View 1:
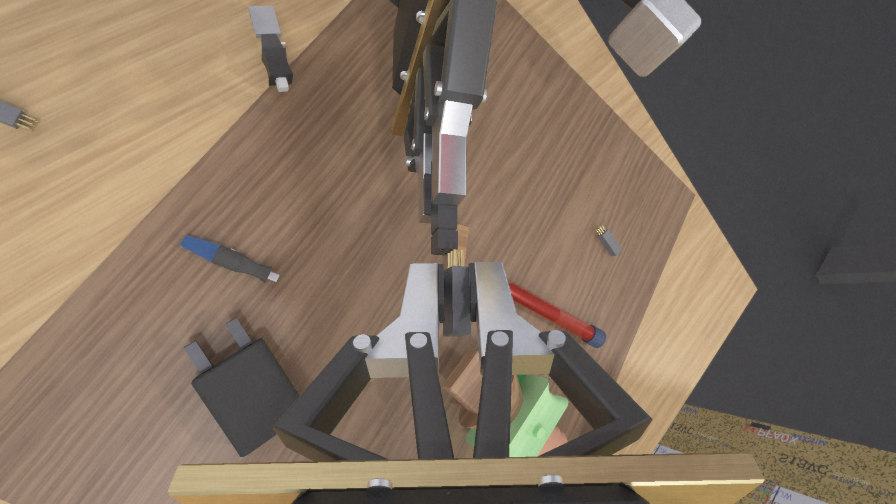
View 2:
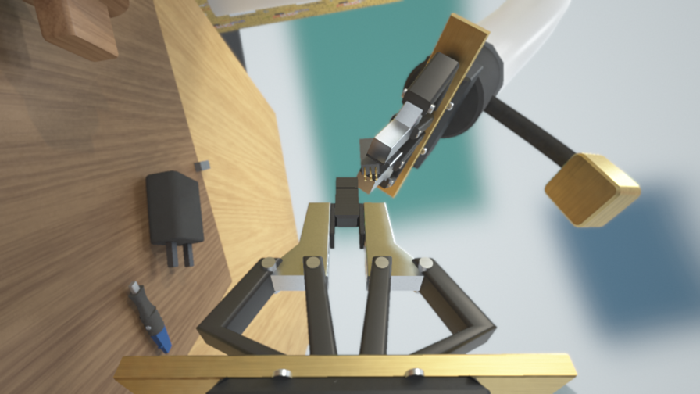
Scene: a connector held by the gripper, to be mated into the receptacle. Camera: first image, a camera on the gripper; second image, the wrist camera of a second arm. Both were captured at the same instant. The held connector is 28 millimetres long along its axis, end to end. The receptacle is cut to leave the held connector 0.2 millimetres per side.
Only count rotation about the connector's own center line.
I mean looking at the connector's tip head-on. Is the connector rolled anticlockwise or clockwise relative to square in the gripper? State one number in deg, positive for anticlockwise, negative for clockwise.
23

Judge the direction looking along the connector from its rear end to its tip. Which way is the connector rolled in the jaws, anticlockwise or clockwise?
clockwise

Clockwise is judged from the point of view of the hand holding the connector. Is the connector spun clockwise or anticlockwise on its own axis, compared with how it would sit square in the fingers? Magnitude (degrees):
23° clockwise

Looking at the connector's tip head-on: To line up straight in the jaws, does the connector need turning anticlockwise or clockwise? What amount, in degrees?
23° clockwise

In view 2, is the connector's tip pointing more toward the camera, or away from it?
toward
